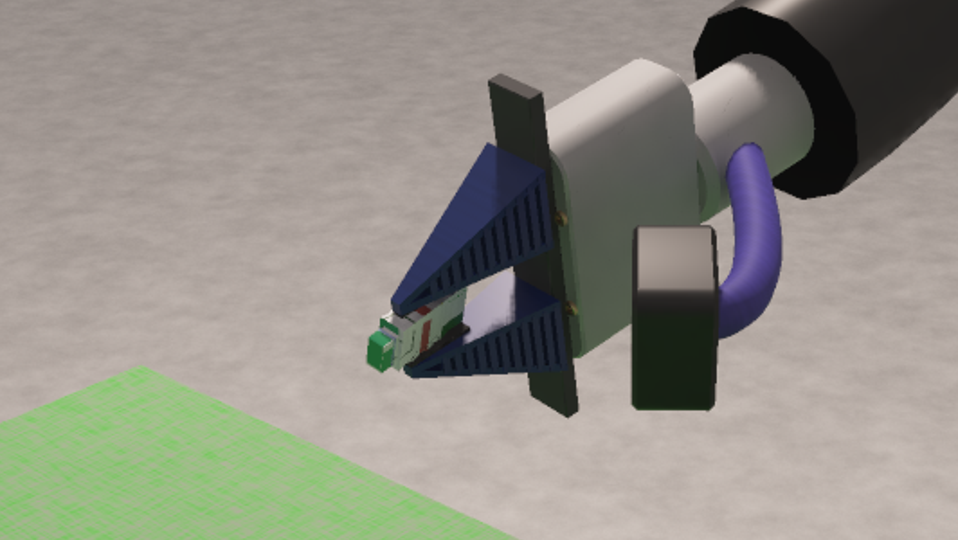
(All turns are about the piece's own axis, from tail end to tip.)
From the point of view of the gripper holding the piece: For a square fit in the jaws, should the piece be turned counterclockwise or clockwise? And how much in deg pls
13° clockwise
